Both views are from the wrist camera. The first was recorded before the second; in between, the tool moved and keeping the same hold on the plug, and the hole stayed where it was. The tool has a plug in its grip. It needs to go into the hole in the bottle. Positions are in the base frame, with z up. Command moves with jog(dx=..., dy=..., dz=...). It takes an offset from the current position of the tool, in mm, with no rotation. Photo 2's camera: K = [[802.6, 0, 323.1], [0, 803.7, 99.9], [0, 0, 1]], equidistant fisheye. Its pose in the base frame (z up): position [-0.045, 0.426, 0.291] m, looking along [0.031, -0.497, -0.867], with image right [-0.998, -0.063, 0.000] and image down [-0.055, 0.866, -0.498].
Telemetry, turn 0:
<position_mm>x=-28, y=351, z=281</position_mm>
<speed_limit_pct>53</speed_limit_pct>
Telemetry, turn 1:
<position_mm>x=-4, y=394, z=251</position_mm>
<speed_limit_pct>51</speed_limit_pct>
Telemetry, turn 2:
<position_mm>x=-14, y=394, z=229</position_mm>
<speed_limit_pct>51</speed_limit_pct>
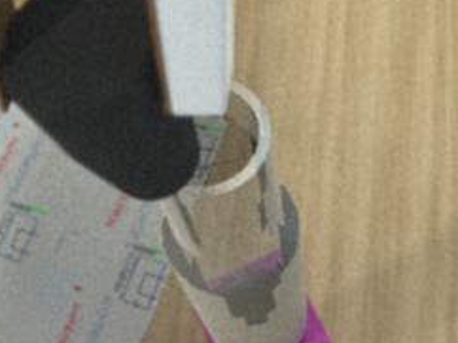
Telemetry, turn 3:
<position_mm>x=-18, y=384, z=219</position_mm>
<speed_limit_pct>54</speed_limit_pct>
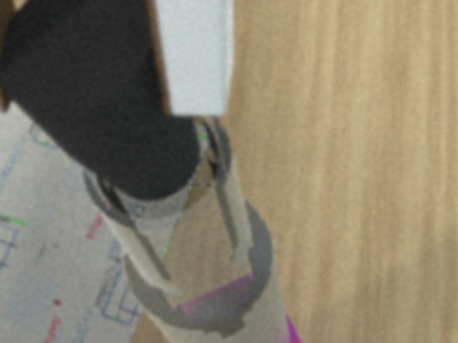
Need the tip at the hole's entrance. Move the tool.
jog(dx=0, dy=0, dz=-1)
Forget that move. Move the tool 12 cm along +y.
jog(dx=0, dy=120, dz=0)
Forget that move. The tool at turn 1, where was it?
x=-4, y=394, z=251
